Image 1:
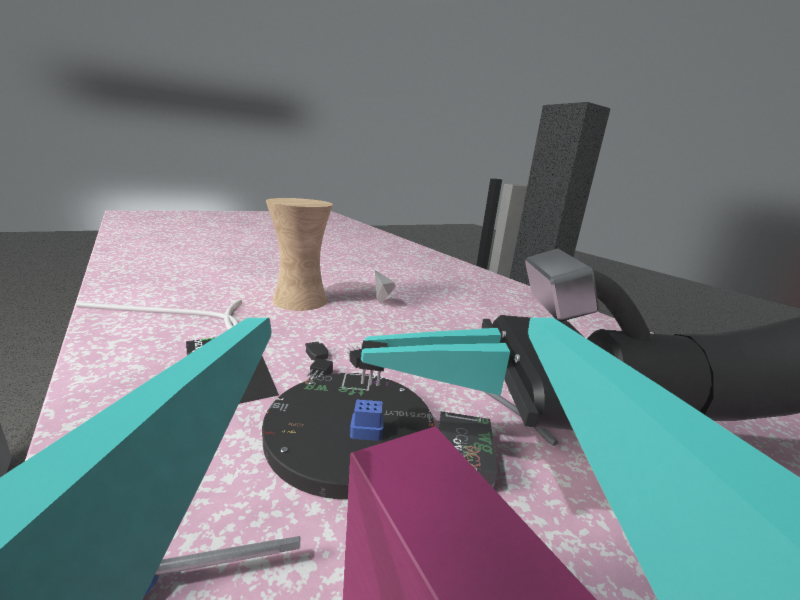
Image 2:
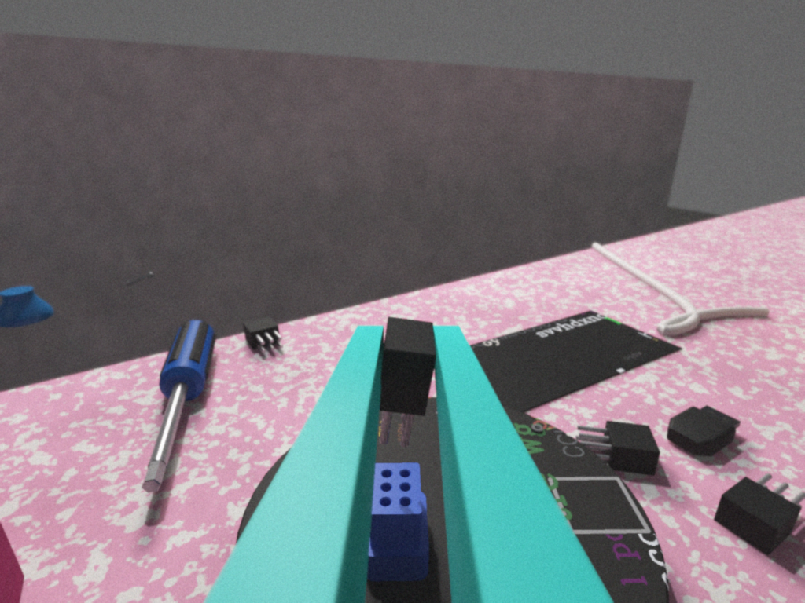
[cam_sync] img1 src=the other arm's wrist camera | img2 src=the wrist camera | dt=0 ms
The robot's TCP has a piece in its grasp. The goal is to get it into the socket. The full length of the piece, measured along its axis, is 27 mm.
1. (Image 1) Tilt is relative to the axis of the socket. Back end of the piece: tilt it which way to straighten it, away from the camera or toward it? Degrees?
Toward the camera, 8°
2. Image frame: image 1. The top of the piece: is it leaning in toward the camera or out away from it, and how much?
Out away from the camera, 8 degrees
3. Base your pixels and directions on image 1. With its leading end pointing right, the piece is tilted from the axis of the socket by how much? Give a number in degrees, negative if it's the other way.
-2
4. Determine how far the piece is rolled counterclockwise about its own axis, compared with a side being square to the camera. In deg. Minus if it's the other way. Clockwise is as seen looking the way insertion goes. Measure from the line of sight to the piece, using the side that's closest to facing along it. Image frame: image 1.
-2
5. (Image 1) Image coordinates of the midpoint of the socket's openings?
(368,406)
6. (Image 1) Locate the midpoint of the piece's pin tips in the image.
(370,382)
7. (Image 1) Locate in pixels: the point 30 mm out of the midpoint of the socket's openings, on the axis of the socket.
(371,368)
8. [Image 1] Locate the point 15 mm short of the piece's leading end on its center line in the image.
(372,361)
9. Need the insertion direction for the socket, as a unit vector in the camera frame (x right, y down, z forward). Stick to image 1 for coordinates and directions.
[-0.09, 0.94, 0.34]
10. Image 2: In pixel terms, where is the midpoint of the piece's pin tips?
(394,429)
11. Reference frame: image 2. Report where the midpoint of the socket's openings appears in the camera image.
(395,486)
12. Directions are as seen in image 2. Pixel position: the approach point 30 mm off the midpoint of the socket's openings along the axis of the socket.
(394,391)
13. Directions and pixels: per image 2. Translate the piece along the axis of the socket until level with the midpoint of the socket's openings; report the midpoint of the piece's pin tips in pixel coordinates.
(395,486)
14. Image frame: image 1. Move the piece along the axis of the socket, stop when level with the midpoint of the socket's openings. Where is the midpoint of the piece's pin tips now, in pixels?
(368,406)
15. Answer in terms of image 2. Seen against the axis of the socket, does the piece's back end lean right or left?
right
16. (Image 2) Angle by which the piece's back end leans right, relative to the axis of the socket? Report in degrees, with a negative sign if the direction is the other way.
8
